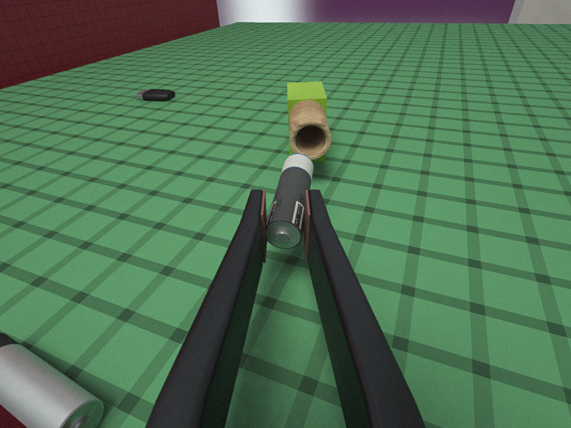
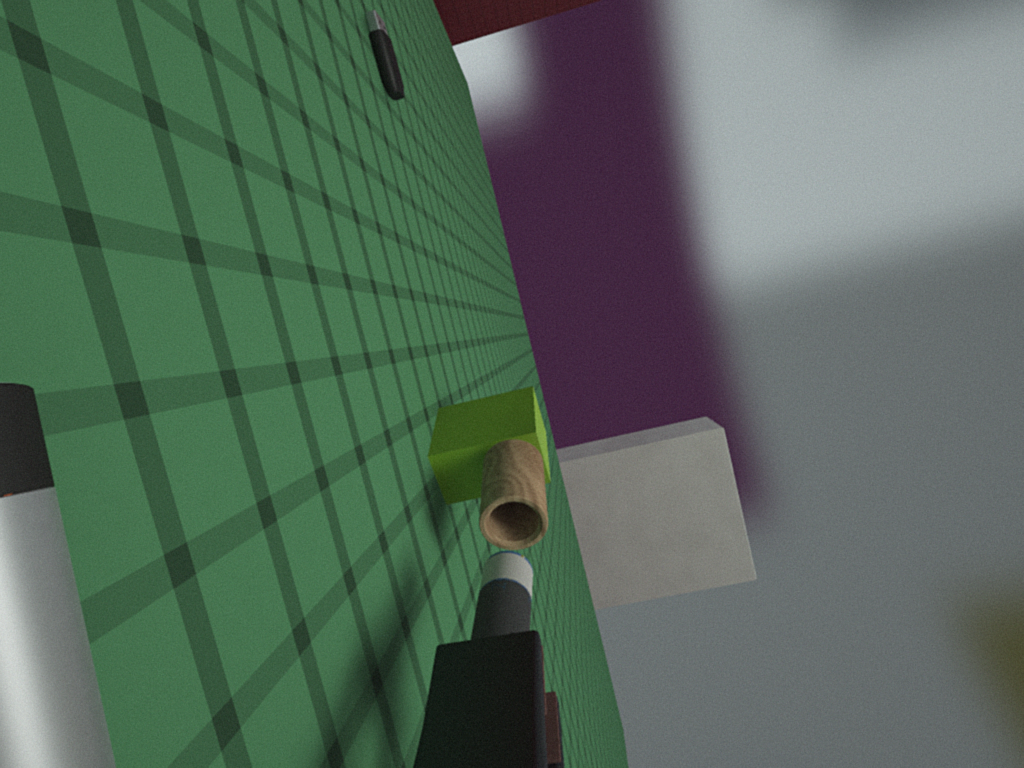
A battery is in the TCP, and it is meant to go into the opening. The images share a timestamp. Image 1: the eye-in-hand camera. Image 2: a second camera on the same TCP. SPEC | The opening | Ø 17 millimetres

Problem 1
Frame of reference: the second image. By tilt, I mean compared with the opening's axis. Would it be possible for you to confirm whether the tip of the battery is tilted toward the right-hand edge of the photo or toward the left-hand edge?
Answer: It is tilted toward the right-hand edge.

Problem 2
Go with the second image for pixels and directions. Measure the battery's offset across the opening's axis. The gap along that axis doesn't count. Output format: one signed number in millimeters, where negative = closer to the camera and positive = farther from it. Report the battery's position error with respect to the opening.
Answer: -7

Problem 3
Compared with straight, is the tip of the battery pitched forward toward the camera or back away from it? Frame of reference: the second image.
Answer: The tip is pitched back away from the camera.

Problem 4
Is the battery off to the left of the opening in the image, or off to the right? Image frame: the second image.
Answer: It's off to the left.

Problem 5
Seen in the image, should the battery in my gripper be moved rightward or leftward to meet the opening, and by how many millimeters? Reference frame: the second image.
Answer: Rightward, 2 mm
